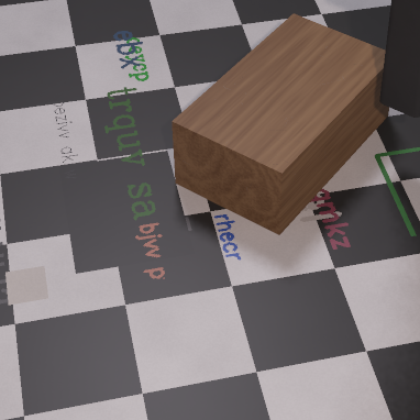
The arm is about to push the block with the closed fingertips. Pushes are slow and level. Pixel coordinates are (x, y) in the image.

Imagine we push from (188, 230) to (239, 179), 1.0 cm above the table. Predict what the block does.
It slides along with almost no turn.
